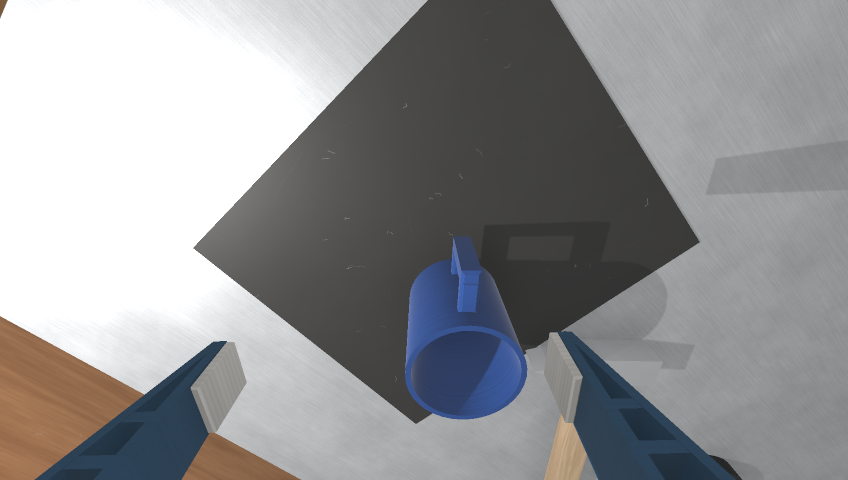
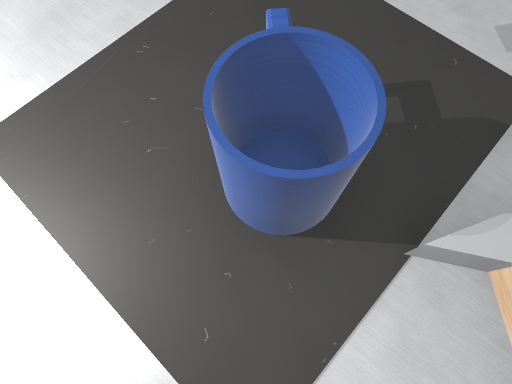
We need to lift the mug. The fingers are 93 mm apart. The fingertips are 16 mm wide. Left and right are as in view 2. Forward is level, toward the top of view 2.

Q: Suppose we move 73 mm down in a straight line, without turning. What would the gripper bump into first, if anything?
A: Nothing
